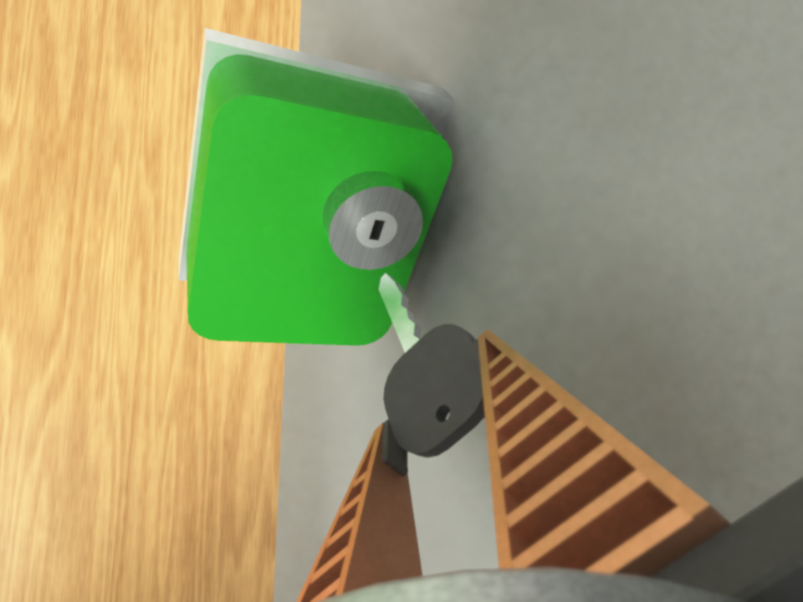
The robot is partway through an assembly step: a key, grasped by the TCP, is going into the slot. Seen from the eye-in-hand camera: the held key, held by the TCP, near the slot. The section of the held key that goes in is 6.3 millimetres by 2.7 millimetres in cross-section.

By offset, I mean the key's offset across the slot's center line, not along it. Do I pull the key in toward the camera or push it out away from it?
Pull it in toward the camera, 8.0 mm.
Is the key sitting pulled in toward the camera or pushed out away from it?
Pushed out away from the camera, 8.0 mm.
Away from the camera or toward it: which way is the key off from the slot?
away
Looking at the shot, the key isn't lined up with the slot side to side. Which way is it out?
Left
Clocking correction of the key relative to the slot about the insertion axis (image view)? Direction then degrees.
CCW 28 deg
